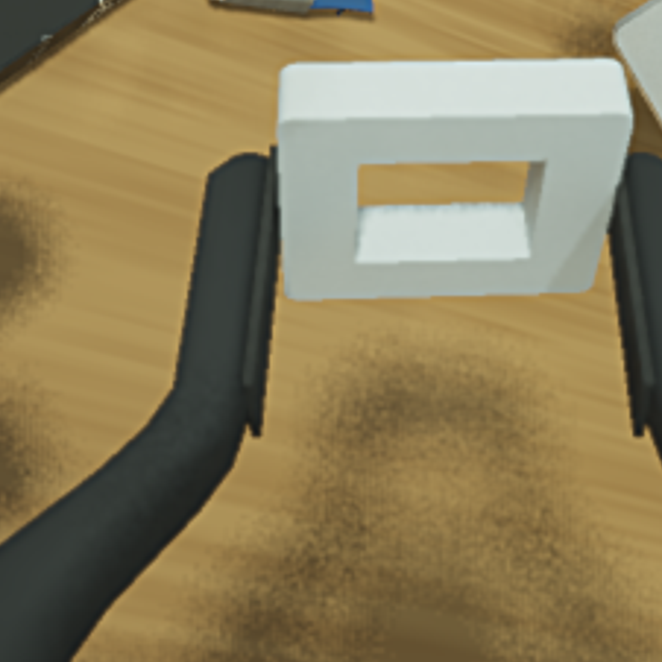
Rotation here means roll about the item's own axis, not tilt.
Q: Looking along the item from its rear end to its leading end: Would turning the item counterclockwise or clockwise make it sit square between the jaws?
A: Counterclockwise
